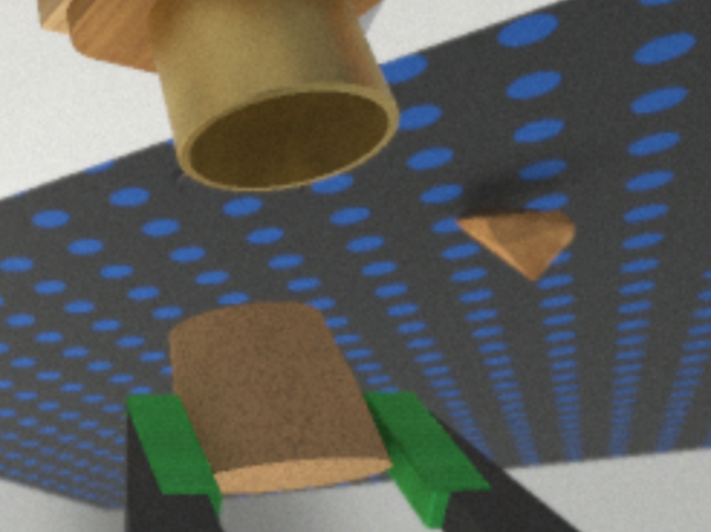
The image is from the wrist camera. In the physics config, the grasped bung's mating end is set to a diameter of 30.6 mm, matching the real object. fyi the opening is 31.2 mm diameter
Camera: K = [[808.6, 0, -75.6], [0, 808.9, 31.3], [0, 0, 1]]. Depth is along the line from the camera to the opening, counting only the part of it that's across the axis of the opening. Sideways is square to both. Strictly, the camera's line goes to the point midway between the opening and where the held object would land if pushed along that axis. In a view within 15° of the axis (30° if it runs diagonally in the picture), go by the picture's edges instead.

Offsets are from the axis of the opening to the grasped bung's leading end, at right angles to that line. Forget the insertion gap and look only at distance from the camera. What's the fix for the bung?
Move it toward the camera.
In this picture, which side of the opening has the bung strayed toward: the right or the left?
It has strayed toward the left.
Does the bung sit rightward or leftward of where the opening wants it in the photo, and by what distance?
Leftward, 15.1 mm
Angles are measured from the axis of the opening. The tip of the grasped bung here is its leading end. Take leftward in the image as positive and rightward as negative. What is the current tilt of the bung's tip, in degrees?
2°
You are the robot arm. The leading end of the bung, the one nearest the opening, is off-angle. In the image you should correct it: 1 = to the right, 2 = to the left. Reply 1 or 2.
1
